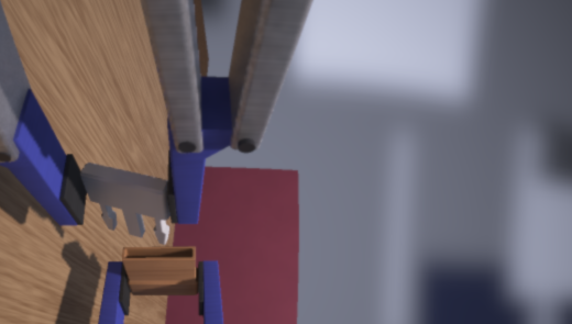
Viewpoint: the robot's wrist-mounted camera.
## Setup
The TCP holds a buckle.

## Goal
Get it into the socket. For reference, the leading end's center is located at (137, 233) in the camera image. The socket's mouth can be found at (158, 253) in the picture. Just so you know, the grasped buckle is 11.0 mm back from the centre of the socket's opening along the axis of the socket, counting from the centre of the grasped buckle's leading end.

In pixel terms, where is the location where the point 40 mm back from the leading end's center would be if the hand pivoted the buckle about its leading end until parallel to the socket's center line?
(124, 176)
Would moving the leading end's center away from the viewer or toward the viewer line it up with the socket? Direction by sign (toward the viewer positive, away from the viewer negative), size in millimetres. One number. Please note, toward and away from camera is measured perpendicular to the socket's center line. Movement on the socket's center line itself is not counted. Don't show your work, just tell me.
6.6
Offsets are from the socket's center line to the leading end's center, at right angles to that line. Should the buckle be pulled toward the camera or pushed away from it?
pulled
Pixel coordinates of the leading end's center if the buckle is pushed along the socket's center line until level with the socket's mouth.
(140, 245)
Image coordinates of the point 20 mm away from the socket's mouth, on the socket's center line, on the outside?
(154, 230)
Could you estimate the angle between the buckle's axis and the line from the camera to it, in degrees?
33 deg
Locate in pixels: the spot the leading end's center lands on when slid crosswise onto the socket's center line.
(156, 241)
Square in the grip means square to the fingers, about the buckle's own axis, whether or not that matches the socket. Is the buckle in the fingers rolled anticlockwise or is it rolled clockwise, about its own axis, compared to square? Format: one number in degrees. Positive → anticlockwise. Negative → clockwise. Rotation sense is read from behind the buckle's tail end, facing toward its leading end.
-18
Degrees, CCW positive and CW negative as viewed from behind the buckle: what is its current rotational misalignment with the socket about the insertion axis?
-18°
